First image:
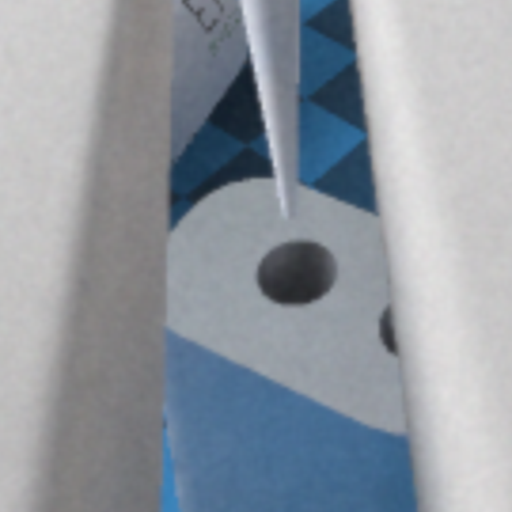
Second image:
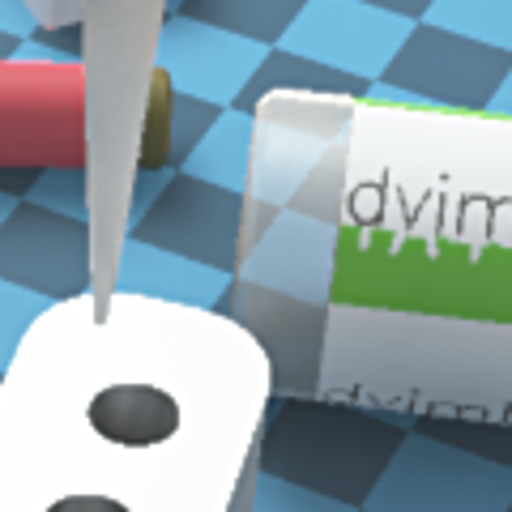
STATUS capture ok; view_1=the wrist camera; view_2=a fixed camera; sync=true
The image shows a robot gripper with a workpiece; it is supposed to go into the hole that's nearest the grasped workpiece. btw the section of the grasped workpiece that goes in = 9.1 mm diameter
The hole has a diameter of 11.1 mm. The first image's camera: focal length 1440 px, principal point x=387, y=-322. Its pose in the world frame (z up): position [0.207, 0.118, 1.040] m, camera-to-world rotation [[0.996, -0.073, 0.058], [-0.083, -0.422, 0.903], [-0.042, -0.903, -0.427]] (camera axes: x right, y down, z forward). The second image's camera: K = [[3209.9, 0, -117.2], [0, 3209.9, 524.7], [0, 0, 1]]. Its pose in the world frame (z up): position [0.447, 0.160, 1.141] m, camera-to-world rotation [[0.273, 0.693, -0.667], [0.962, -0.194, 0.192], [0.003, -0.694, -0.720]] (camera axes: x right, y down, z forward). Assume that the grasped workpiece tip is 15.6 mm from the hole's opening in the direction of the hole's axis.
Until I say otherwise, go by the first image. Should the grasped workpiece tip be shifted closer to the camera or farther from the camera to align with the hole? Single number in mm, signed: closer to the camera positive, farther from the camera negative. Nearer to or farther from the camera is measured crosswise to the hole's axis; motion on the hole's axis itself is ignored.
-5
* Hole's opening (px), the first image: x=297, y=272
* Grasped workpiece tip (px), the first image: x=290, y=213
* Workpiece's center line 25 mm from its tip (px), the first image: x=275, y=58
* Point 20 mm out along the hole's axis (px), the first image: x=286, y=159
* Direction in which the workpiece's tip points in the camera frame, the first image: [0.04, 0.90, 0.43]
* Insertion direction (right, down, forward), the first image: [0.04, 0.90, 0.43]
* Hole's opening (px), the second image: x=134, y=414
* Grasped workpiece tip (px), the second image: x=100, y=321
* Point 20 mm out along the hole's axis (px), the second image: x=144, y=283
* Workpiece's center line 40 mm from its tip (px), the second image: x=120, y=31
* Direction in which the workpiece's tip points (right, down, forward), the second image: [0.00, 0.69, 0.72]
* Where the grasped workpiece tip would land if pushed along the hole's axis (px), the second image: x=93, y=423
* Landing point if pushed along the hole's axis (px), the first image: x=298, y=301
